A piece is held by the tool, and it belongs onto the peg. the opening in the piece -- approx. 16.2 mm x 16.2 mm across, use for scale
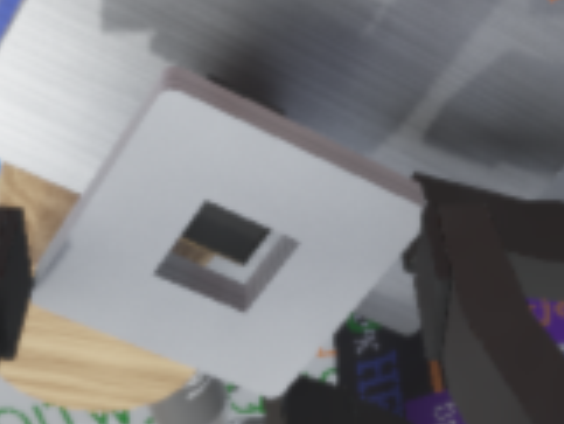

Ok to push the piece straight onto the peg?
Yes. It's lined up and straight, so guide it straight on.
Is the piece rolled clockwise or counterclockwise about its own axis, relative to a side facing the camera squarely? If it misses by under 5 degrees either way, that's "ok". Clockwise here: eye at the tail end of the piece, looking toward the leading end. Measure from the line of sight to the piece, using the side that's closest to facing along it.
Clockwise
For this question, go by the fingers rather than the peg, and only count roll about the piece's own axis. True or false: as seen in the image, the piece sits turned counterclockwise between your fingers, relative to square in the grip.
False
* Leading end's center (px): [225, 229]
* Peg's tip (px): [226, 223]
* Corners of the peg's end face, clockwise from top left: [212, 180], [279, 211], [240, 263], [173, 234]
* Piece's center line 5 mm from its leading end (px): [226, 251]
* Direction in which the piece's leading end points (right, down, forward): [-0.03, -0.50, 0.87]
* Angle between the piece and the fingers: 2 degrees
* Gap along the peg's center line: 0.0016 m
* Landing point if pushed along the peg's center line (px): [225, 222]
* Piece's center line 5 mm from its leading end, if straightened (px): [226, 251]
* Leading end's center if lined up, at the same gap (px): [226, 229]
